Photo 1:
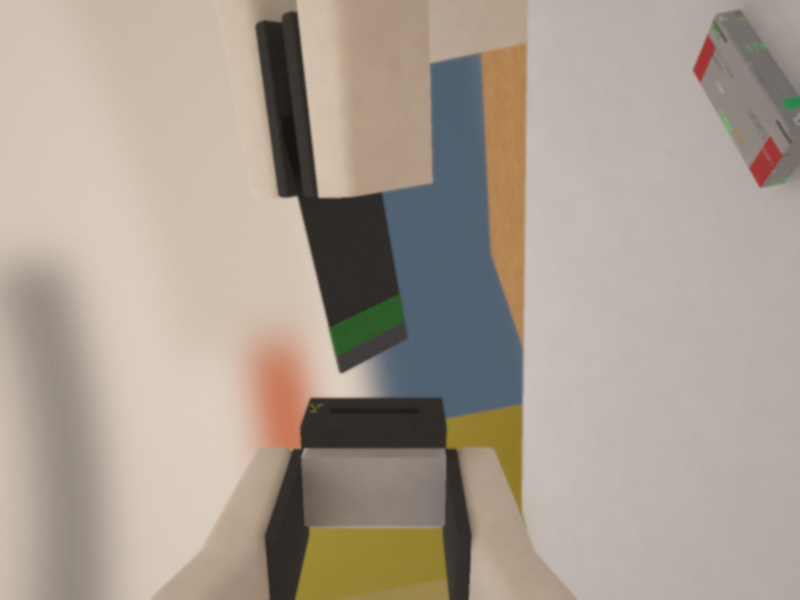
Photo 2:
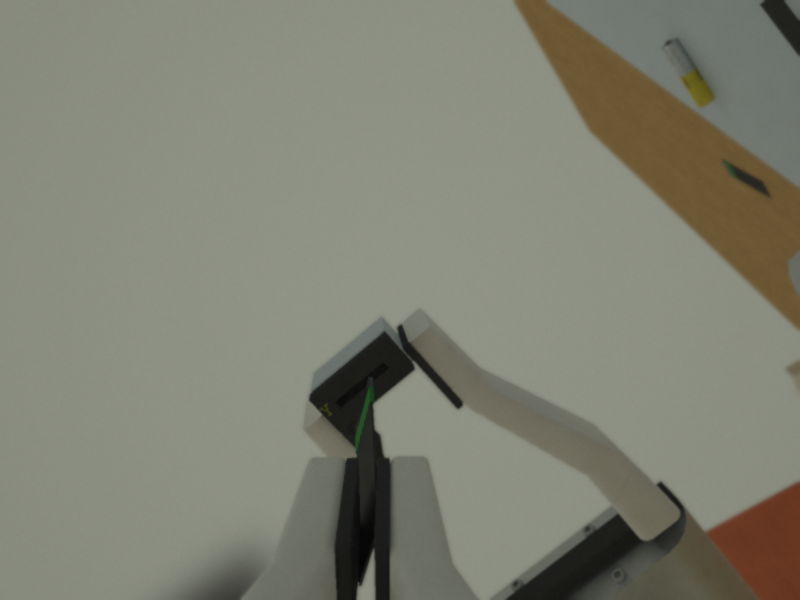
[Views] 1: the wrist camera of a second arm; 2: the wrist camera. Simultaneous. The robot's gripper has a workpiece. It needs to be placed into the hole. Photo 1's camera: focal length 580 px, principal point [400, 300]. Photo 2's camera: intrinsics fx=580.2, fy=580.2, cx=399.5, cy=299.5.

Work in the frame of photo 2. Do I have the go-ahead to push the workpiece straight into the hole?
No. Swing the workpiece's tail end 14.0° to the near side, pivoting on its leading end. Twist it 37.4° clockwise, as seen from its tail end. Then guide it straight in.
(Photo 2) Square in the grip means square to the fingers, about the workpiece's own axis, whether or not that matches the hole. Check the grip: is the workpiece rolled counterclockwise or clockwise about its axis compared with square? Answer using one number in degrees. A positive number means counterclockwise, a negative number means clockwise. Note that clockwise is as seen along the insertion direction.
-13.8
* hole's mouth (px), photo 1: [374, 409]
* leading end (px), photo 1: [374, 354]
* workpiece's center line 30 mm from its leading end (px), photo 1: [344, 206]
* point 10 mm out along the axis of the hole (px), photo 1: [374, 362]
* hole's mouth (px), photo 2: [362, 385]
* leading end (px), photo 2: [363, 402]
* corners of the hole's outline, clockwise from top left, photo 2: [335, 402], [383, 362], [389, 368], [341, 408]
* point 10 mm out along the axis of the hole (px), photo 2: [362, 399]
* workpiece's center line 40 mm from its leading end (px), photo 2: [368, 529]
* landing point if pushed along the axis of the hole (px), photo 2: [363, 385]
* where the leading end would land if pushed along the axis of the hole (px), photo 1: [375, 410]
